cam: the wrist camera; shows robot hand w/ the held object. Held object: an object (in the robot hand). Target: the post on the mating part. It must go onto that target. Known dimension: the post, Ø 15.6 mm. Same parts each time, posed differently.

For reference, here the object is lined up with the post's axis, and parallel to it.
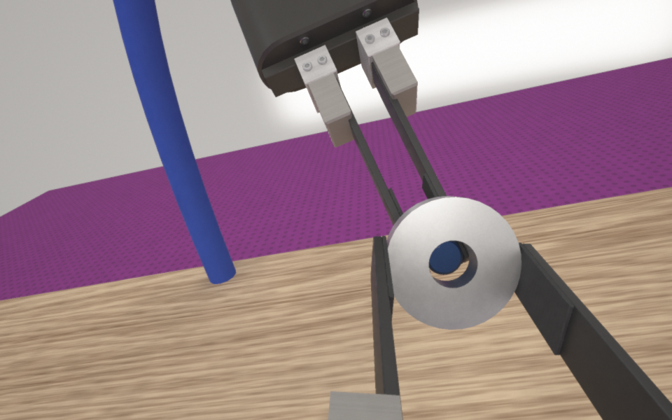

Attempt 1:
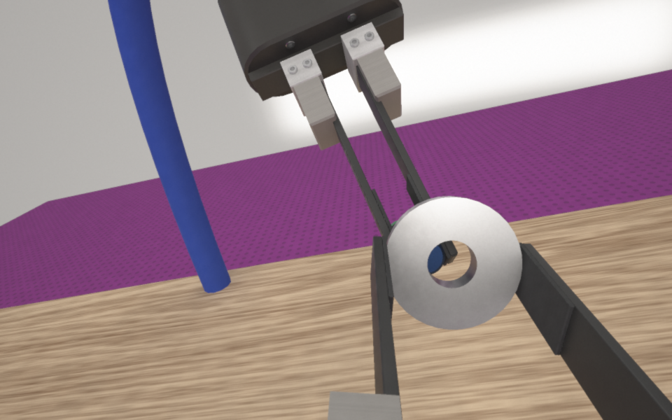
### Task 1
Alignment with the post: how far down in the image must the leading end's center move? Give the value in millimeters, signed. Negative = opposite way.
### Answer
0

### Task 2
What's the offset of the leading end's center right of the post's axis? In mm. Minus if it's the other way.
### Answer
8

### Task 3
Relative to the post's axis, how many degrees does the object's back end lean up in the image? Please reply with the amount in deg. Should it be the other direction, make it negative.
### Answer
-2

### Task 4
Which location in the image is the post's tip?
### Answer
[426, 257]

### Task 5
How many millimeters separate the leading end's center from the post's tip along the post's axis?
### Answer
Unclear from nearly end-on: probably 0 to 6 mm. A look from the side would settle it.

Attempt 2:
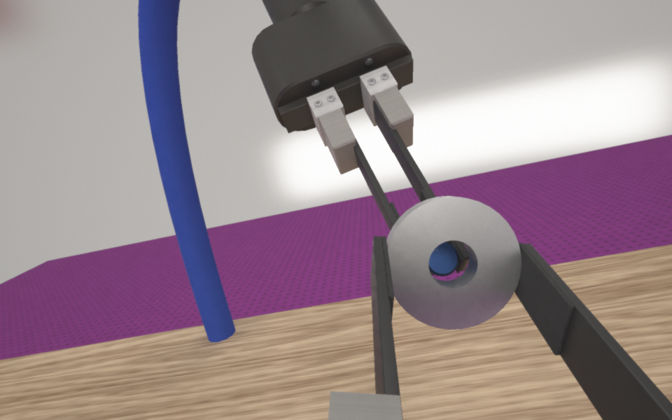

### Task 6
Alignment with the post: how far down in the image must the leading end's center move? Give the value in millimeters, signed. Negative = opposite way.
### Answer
0

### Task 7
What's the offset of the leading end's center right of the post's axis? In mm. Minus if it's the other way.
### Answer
-2

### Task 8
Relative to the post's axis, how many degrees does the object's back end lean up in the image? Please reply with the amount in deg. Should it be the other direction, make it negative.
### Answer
-11

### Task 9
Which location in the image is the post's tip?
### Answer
[442, 259]

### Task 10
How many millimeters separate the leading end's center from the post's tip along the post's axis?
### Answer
Unclear from nearly end-on: probably 3 to 22 mm. A look from the side would settle it.

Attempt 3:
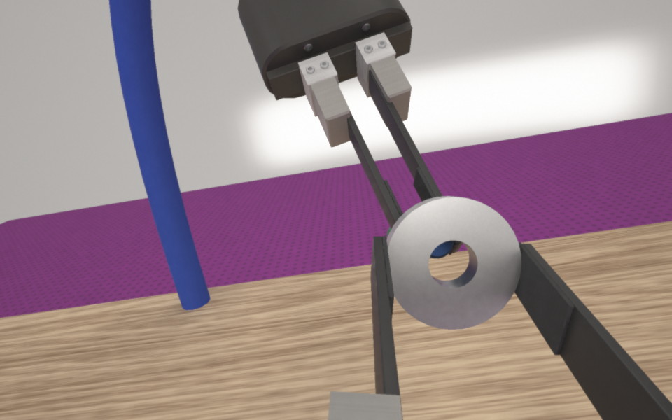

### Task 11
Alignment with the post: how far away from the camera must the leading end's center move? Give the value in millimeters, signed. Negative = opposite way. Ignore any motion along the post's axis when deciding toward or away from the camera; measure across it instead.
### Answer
-2

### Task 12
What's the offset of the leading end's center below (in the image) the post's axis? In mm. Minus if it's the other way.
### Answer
6

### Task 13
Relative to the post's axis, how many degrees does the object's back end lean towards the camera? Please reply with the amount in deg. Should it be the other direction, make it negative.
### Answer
2

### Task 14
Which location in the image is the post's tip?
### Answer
[437, 241]

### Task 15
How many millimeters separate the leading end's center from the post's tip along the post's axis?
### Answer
13 mm

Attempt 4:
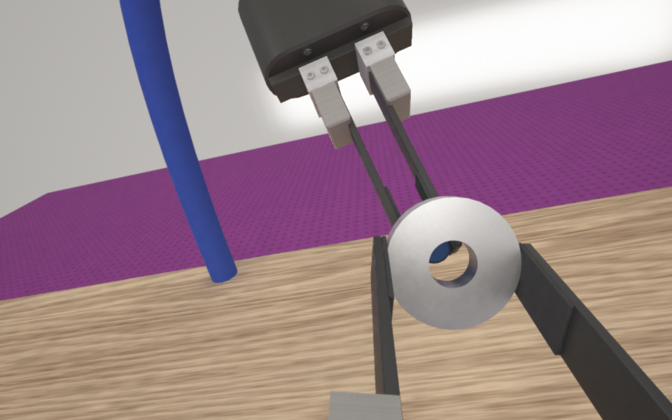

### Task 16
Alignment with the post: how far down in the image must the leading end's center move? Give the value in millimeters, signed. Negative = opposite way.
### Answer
-1

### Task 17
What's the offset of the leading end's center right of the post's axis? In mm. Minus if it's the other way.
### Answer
0

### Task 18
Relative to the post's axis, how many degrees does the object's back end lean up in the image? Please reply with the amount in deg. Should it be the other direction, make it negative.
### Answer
0

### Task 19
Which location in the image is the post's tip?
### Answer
[434, 247]

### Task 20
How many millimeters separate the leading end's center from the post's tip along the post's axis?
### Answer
Unclear from nearly end-on: probably 6 to 26 mm. A look from the side would settle it.

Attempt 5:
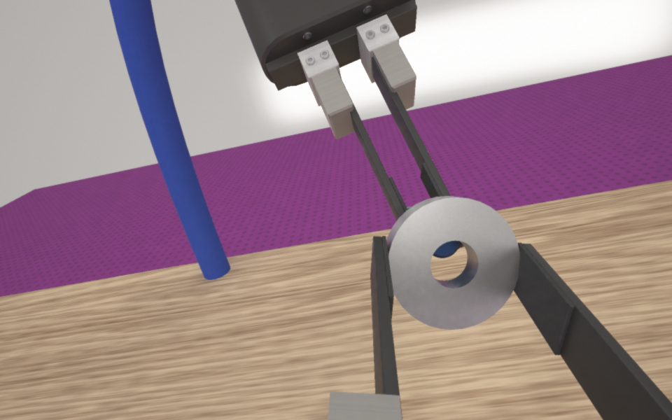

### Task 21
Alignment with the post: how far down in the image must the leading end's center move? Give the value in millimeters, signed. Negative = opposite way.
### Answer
-5

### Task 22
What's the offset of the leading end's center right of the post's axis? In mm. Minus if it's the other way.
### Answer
-2

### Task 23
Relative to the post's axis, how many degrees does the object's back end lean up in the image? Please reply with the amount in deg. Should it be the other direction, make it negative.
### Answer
0

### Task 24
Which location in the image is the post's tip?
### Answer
[443, 241]

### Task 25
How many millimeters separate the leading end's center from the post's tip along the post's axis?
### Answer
13 mm

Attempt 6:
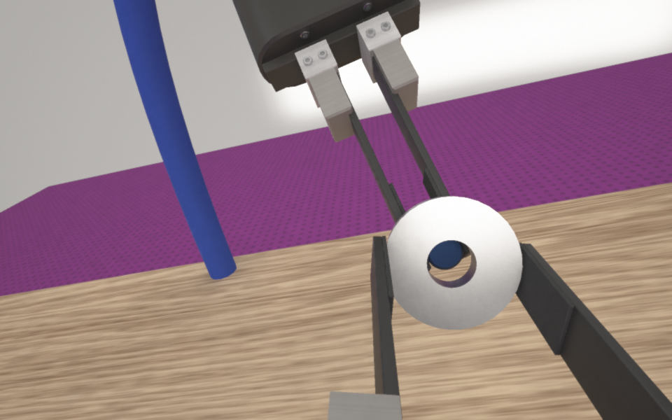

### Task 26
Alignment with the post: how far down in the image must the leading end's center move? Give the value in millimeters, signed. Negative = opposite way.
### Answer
-2

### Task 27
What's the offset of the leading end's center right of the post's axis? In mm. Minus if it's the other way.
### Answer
0

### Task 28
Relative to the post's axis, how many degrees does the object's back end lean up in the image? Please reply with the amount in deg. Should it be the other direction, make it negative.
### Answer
2

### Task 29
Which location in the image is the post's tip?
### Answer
[445, 252]

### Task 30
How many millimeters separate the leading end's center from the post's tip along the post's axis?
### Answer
3 mm

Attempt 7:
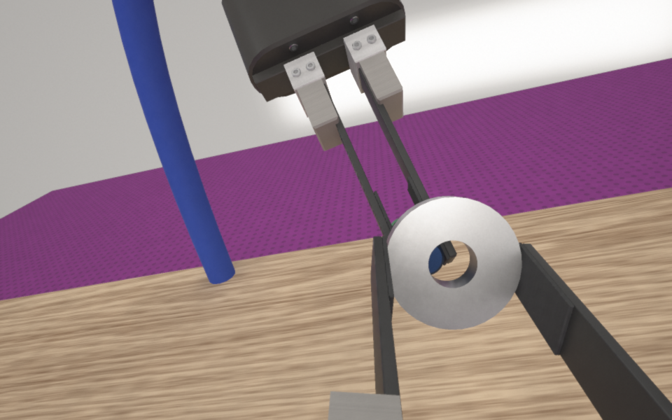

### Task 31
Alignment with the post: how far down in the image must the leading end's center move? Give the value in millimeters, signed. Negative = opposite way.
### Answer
2

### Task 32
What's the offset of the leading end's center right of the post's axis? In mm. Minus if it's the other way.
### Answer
7

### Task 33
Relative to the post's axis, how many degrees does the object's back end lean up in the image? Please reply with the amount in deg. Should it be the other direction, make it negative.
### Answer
0

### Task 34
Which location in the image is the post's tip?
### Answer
[426, 258]

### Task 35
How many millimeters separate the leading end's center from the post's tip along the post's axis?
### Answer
Unclear from nearly end-on: probably 0 to 12 mm. A look from the side would settle it.
